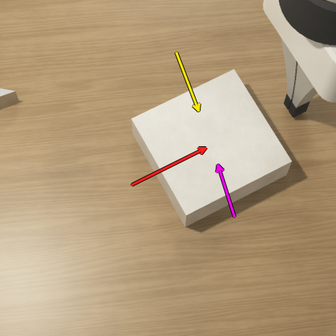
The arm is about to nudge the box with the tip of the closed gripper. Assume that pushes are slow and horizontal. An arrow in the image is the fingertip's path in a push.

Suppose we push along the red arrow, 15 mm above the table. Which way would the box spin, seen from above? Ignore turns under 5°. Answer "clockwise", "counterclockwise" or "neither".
neither
